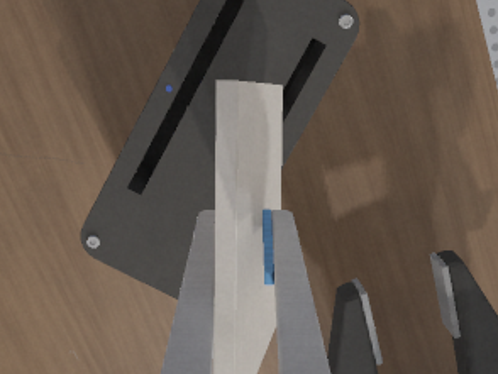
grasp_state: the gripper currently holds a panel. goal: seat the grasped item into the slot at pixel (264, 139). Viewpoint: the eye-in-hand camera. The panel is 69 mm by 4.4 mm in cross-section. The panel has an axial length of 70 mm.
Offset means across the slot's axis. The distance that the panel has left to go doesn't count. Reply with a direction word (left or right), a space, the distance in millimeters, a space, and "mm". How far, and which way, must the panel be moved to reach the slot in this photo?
left 2.1 mm
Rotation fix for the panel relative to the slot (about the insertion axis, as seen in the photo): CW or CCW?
CW
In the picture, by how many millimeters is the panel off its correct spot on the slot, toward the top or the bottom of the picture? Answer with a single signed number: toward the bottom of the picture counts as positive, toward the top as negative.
+15.3 mm
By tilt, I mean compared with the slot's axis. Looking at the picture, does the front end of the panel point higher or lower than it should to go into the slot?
lower
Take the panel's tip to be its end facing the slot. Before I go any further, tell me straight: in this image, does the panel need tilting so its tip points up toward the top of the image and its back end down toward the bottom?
Yes
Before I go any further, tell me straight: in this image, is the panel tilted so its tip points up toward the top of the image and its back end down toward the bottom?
No
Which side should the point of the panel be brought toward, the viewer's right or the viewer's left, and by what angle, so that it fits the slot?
The viewer's left, 10°
